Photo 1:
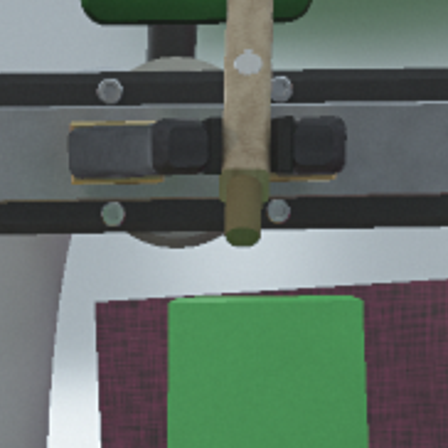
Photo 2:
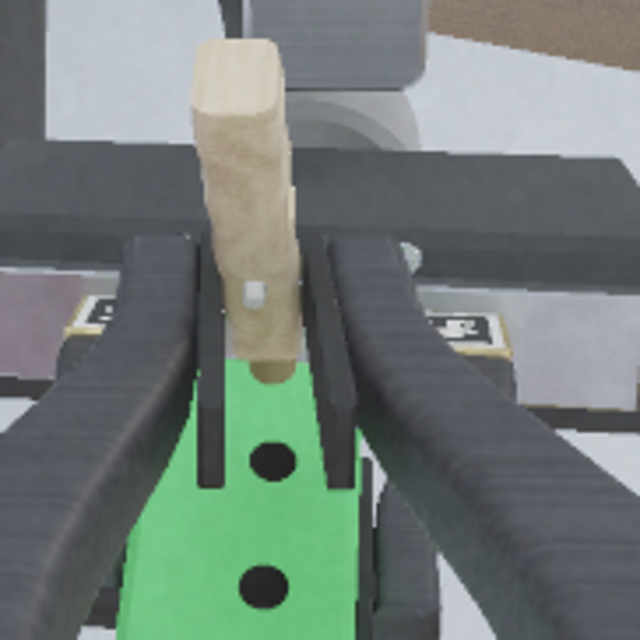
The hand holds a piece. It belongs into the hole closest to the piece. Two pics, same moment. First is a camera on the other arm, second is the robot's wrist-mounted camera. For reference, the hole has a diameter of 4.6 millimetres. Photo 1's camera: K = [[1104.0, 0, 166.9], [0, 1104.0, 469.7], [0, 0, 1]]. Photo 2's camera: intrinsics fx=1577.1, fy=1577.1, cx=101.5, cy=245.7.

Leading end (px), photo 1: [242, 237]
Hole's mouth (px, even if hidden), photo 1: [242, 335]
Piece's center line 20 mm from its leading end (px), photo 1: [246, 109]
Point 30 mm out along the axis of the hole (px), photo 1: [240, 117]
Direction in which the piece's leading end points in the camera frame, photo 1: [-0.06, 0.91, -0.41]
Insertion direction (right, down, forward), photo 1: [-0.01, 0.96, -0.26]
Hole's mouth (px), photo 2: [273, 461]
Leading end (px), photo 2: [272, 364]
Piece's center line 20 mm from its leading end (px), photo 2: [258, 252]
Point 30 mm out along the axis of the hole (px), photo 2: [269, 261]
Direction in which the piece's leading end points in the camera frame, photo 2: [0.15, 0.51, 0.84]
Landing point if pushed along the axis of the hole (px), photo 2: [273, 434]
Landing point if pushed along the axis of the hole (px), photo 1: [243, 325]
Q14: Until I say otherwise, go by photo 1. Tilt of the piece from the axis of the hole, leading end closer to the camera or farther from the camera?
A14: Closer
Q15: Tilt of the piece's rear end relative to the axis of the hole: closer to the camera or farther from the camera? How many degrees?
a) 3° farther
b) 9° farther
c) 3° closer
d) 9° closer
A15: b
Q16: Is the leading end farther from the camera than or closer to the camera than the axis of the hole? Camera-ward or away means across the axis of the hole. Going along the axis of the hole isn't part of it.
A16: Closer
